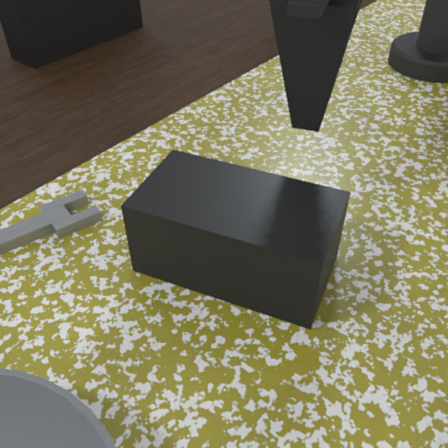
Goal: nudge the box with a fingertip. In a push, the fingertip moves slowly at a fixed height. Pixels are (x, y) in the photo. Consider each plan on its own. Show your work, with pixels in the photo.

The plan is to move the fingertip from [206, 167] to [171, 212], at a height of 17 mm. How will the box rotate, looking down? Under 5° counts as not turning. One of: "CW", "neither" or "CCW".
Center of mass: [236, 233]
Looking along the push, its line passes 49 mm right of the center of mass.
Pushing on the right turns it counterclockwise.
Answer: CCW

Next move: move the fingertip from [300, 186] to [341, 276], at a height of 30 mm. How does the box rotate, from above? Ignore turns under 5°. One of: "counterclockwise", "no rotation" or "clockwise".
Center of mass: [236, 233]
Looking along the push, its line passes 47 mm left of the center of mass.
Pushing on the left turns it clockwise.
Answer: clockwise

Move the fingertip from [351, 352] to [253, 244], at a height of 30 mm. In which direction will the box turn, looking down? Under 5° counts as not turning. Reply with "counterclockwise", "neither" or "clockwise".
Center of mass: [236, 233]
Looking along the push, its line passes 1 mm right of the center of mass.
The fingertip meets that side 53° from head-on, so it slides along it, and the force ends up right of the center of mass.
That turns it counterclockwise.
Answer: counterclockwise
